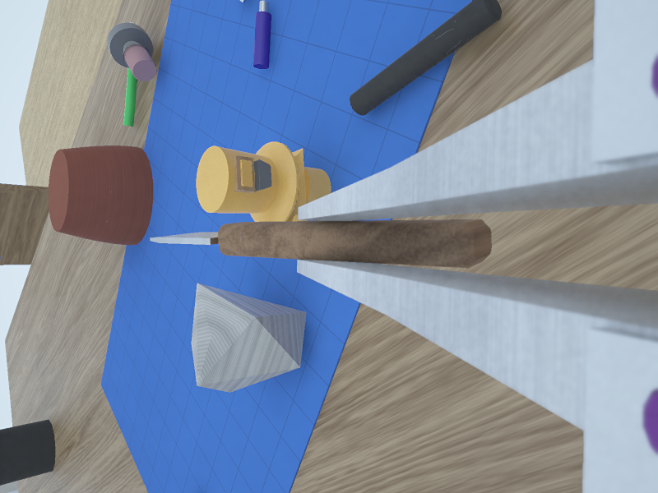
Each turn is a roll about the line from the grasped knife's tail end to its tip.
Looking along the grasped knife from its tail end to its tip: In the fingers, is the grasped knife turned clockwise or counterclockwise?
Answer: counterclockwise
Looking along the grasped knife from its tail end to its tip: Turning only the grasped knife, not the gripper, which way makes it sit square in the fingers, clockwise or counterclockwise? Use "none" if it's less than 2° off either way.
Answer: clockwise
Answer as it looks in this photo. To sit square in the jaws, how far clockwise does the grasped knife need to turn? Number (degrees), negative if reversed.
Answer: 7
